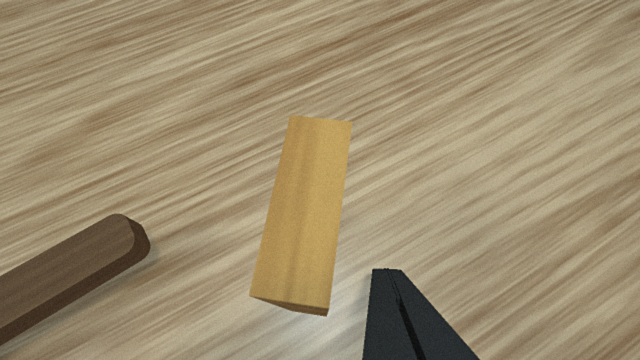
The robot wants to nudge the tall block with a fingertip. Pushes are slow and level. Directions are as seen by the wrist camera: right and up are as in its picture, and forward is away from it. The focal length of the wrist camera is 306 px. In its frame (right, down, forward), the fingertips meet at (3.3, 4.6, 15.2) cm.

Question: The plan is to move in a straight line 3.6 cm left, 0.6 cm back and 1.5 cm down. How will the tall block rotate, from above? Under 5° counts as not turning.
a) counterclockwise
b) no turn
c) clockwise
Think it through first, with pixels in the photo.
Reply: The push goes from (385, 272) to (312, 308).
In the photo, it goes mostly left.
The center of mass is at (313, 243). Projected to the push's height, it's at (315, 261).
The push's line passes below the center of mass.
Pushing left, below the center of mass, turns it clockwise.
Answer: c
